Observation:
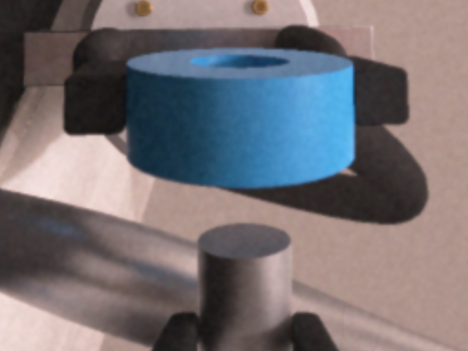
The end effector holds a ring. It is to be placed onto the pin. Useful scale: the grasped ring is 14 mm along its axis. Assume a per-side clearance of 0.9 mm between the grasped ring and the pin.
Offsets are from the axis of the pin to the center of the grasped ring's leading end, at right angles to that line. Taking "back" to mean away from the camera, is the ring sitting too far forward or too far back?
too far back
